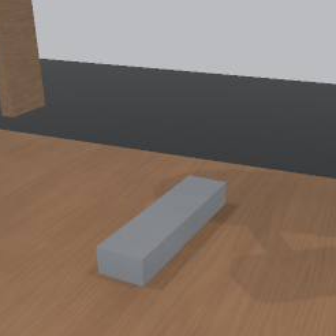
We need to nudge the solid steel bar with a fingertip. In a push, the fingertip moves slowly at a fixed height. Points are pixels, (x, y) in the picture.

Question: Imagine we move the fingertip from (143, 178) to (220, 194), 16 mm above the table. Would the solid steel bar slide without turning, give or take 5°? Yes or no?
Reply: No
